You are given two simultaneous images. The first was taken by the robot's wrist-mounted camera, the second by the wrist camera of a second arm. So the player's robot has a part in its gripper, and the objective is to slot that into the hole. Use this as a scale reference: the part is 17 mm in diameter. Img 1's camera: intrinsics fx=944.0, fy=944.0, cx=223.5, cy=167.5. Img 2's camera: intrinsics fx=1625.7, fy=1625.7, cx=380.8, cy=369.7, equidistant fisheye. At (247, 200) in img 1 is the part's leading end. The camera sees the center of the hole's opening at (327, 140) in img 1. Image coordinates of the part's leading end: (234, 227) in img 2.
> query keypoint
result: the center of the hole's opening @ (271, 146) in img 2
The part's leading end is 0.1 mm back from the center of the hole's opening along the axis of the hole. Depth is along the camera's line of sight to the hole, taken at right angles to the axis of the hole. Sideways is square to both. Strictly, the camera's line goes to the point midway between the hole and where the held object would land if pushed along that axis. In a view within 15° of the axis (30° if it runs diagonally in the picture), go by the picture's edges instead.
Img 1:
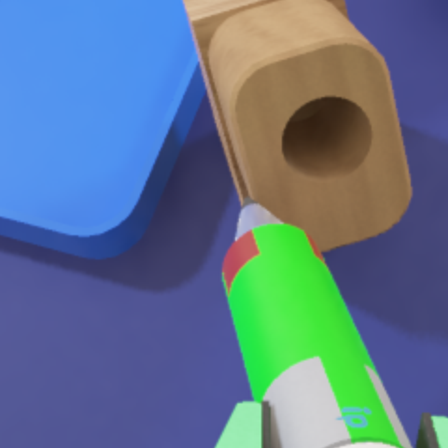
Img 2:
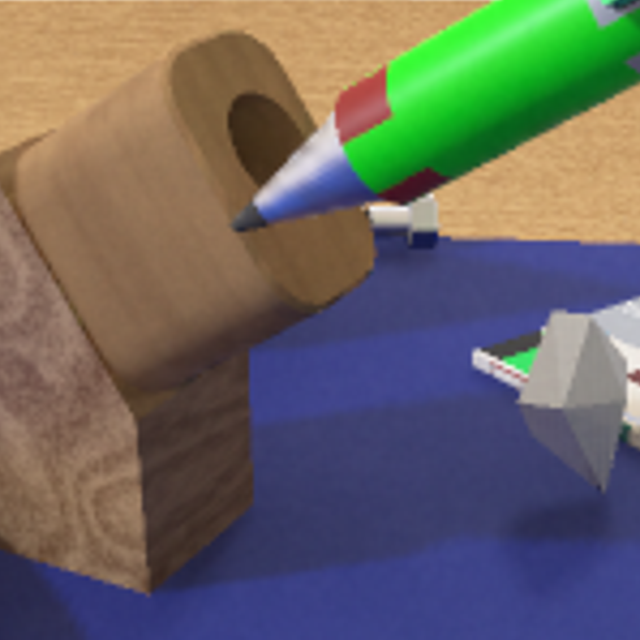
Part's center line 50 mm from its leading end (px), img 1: (301, 349)
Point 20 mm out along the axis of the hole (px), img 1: (354, 183)
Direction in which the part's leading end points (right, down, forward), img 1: [-0.13, -0.40, 0.91]
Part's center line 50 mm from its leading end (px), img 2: (527, 62)
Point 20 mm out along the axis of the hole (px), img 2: (374, 85)
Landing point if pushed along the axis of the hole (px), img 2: (234, 227)
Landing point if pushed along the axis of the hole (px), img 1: (247, 200)

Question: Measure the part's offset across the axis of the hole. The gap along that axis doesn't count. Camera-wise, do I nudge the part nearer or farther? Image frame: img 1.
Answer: nearer

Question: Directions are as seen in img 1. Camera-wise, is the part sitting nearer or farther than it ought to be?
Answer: farther
